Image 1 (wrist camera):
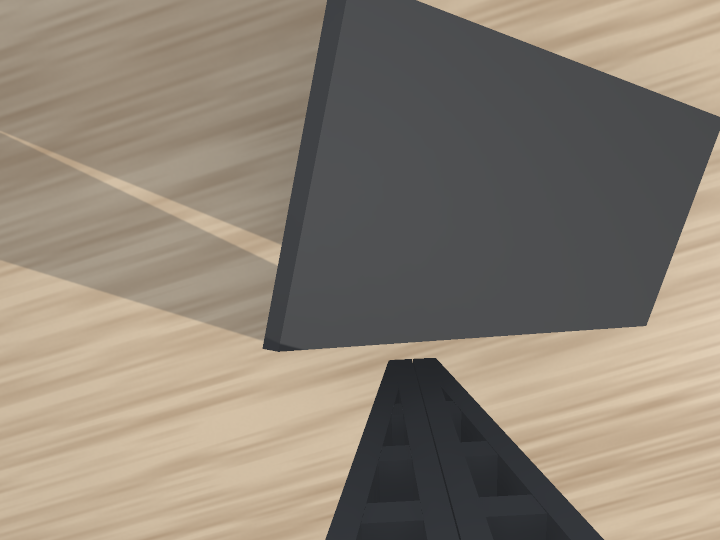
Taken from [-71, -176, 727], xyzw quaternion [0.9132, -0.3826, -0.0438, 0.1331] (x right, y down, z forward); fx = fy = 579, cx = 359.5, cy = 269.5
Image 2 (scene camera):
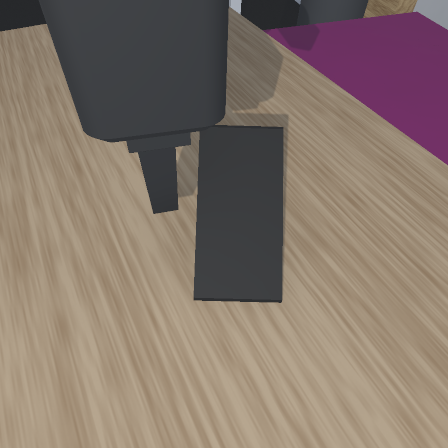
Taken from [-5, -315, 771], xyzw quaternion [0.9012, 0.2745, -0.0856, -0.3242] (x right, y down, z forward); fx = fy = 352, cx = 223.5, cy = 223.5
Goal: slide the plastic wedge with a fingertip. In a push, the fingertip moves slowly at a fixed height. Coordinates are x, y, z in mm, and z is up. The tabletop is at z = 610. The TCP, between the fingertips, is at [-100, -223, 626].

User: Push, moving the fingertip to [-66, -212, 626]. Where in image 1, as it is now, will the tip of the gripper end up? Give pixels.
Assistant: [511, 227]

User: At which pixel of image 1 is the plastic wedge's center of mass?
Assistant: [463, 186]

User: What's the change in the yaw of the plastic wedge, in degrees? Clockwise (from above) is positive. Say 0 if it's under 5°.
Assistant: -20

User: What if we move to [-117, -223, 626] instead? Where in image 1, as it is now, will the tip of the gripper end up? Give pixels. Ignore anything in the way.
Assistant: [352, 445]
